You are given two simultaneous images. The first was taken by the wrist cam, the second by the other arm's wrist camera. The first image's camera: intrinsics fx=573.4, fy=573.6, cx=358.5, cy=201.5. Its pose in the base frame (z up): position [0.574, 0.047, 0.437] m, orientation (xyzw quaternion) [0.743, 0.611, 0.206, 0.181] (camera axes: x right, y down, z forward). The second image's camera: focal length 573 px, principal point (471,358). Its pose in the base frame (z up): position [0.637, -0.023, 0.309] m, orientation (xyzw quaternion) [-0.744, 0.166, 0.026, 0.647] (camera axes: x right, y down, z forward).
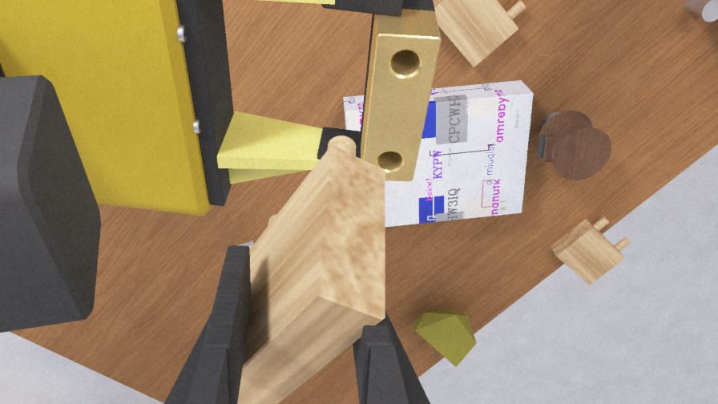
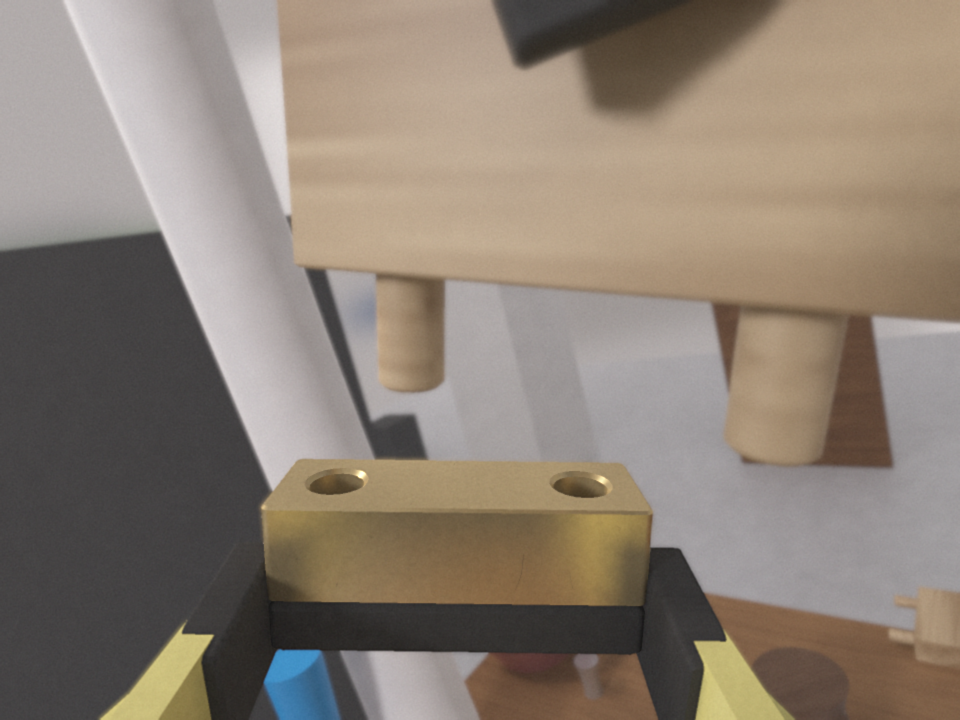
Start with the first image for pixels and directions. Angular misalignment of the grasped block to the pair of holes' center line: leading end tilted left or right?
Right

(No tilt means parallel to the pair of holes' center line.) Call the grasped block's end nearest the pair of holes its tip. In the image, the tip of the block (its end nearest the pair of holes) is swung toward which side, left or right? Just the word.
right

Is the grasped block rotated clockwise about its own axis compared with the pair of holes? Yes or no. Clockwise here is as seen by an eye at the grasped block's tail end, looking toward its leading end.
Yes

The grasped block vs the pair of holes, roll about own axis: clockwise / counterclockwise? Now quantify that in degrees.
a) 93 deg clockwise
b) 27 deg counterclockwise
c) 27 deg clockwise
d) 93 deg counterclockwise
c

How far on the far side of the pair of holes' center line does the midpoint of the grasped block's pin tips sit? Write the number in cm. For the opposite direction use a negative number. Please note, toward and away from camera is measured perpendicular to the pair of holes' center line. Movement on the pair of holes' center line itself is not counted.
+0.9

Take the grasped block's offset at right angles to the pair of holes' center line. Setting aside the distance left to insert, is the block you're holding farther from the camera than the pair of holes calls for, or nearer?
Farther

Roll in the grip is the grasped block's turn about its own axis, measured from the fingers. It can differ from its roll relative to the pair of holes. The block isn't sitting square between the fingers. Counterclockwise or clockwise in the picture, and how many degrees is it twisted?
Clockwise, 27°

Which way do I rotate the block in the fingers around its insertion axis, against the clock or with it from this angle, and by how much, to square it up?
Against the clock, 27°

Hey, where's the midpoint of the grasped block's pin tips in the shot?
(309,185)

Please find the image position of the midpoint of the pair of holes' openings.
(397,117)

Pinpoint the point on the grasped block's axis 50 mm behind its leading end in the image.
(289,339)

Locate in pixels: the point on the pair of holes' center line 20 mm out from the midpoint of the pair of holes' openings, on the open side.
(401,162)

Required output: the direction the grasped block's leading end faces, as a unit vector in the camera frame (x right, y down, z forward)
[0.03, -0.73, 0.69]

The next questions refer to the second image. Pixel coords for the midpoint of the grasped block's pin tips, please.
(565,412)

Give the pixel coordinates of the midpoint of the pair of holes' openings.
(458,482)

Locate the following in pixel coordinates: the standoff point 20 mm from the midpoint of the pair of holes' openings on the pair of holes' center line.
(459,353)

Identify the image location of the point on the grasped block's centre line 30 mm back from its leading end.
(585,90)

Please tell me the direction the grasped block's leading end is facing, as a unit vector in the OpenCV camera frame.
[-0.01, 0.96, 0.26]

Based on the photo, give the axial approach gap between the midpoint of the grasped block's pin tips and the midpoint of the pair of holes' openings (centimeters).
1.9 cm

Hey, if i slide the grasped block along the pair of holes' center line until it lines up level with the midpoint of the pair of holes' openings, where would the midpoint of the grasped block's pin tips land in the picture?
(557,583)

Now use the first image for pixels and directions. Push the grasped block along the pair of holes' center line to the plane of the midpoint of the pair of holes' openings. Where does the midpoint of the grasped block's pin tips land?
(312,141)

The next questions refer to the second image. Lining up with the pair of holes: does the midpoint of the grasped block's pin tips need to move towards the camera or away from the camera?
Away

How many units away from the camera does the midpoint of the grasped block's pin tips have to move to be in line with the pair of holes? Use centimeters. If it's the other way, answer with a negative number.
+2.5

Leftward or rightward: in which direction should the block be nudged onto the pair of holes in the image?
Leftward

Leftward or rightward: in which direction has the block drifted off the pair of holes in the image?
Rightward
